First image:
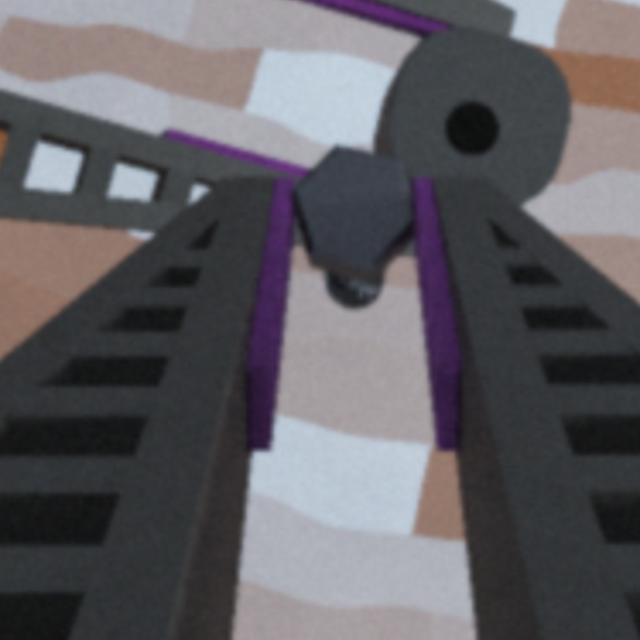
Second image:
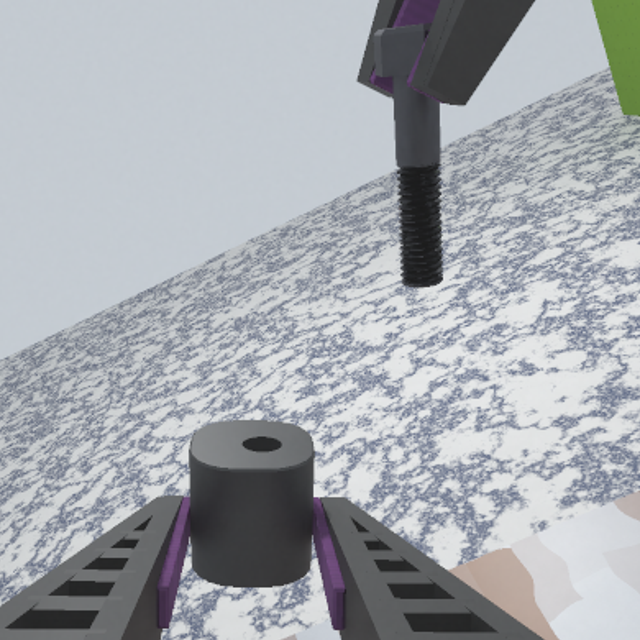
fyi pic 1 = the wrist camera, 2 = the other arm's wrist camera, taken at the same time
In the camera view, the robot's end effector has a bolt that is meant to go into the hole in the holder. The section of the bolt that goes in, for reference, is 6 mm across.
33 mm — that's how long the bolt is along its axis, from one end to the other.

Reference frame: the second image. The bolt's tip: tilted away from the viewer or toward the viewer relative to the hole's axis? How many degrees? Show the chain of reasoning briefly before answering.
If it were straight, the bolt would be seen about 79° from end-on
It's seen about 72° from end-on
Its rear end leans 79 - 72 = 7° toward the viewer, so its tip points away from the viewer
Final answer: 7° away

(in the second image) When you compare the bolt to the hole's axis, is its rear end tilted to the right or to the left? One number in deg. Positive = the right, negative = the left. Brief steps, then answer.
Tip at (421, 281)
30 mm back along its center line: (415, 53)
If it were straight, that would be at (438, 52)
The difference has a component of 26.0 px to the left
At about 7.97 px/mm, that's 26.0 / 7.97 = 3.3 mm
Its rear end leans asin(3.3 / 30) = 6° that way, so its tip points to the right
Final answer: -6

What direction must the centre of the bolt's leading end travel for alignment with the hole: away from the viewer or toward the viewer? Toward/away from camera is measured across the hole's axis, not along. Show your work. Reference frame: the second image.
Tip at (421, 281), hole at (262, 444)
Gap along the axis ≈ 29.6 mm
Pushed straight in, it lands at (408, 472)
Its miss has a component of 21.3 px toward the viewer
Scale that way ≈ 2.52 px/mm
Offset = 21.3 / 2.52 = 8.5 mm
Final answer: Away

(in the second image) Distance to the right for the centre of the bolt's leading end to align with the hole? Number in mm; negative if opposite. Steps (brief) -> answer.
Tip at (421, 281), hole at (262, 444)
Gap along the axis ≈ 29.6 mm
Pushed straight in, it lands at (408, 472)
Its miss has a component of 146.8 px to the right
Scale that way ≈ 6.3 px/mm
Offset = 146.8 / 6.3 = 23.3 mm
Final answer: -23.3
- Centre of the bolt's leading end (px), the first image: (354, 280)
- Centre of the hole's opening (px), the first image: (472, 128)
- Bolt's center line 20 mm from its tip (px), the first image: (354, 239)
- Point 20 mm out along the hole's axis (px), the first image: (498, 105)
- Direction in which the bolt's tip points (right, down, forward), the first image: [0.00, 0.37, 0.93]
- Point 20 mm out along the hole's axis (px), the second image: (263, 327)
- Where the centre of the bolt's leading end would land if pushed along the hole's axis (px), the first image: (336, 289)
